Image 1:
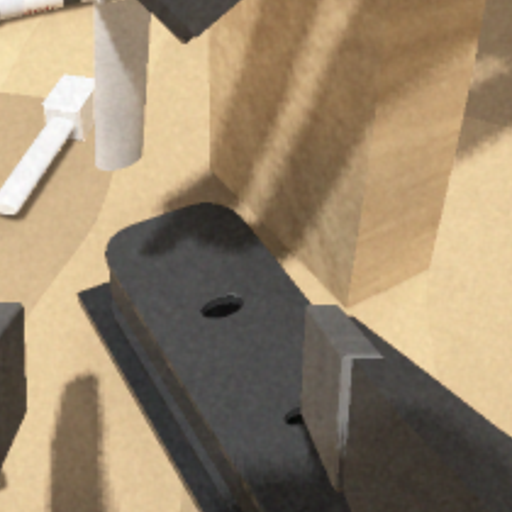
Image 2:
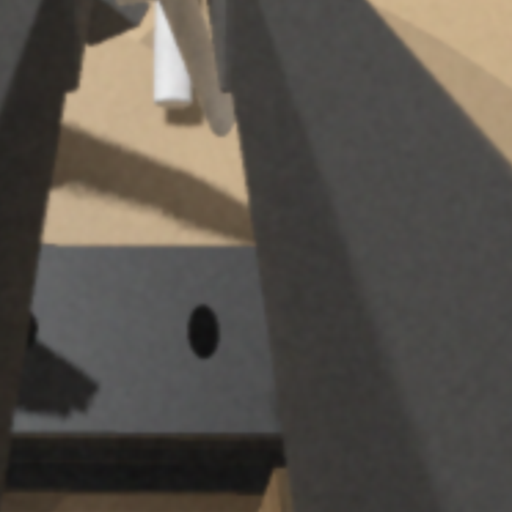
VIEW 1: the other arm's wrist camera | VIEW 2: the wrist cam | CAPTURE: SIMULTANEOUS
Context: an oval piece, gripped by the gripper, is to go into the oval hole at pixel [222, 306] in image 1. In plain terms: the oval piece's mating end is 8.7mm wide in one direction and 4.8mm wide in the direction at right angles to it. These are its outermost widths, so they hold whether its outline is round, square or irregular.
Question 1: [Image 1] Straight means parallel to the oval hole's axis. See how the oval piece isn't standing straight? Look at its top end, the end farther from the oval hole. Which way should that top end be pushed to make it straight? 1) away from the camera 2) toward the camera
1
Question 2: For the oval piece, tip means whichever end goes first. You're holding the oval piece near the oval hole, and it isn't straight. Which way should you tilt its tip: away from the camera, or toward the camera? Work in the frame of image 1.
toward
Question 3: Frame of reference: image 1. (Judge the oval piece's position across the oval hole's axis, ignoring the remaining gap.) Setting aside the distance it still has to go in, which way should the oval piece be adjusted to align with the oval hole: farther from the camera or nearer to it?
Farther
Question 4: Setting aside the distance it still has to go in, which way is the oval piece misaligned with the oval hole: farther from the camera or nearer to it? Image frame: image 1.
Nearer
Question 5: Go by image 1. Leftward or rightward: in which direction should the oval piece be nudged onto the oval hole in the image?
Rightward
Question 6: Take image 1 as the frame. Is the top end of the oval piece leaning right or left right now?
Right
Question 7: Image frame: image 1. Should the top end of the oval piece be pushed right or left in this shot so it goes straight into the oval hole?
Left.
